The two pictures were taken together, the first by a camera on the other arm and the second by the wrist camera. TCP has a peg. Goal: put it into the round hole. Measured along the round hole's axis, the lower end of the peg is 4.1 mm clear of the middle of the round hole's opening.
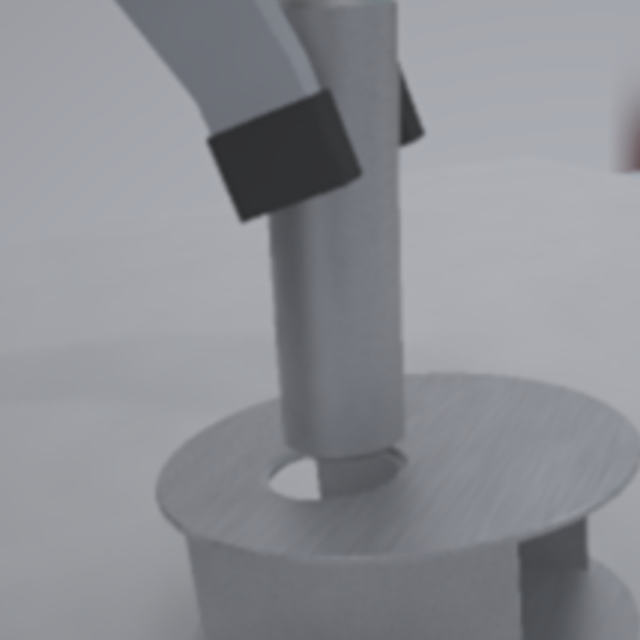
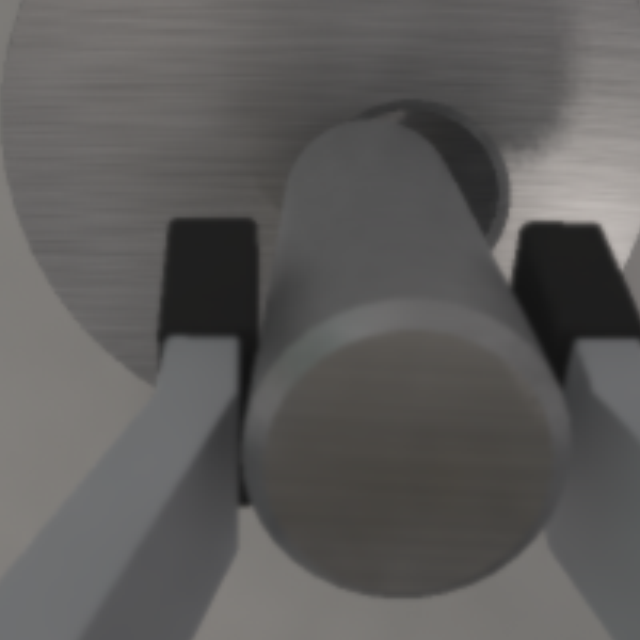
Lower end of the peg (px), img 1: (344, 441)
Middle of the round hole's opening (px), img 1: (333, 468)
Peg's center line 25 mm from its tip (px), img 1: (339, 340)
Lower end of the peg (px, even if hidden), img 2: (369, 201)
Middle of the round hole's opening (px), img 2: (411, 197)
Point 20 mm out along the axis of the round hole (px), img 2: (419, 230)
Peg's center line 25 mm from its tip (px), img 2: (375, 237)
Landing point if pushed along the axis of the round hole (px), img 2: (369, 195)
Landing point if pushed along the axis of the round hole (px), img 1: (346, 456)
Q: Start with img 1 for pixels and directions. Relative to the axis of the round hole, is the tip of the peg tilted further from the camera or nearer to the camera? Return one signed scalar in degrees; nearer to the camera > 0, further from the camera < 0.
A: -1.4
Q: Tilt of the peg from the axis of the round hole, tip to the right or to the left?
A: Left
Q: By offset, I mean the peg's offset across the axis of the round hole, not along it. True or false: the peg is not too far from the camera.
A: False
